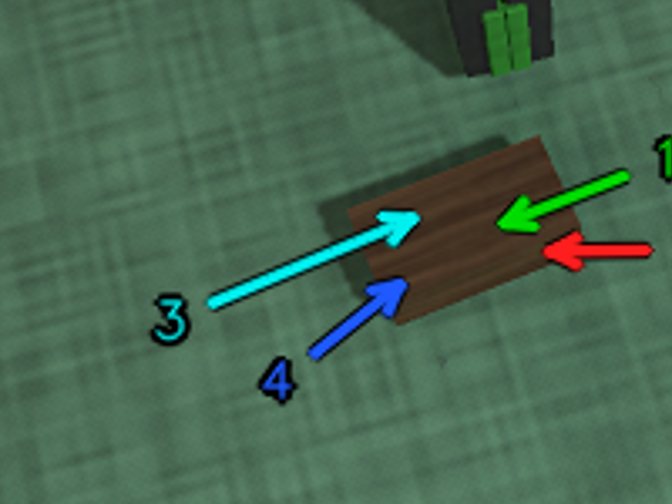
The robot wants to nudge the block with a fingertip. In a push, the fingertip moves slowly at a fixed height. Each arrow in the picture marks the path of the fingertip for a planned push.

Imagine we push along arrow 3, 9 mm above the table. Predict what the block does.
It slides, and turns clockwise by about 5° (seen from above).
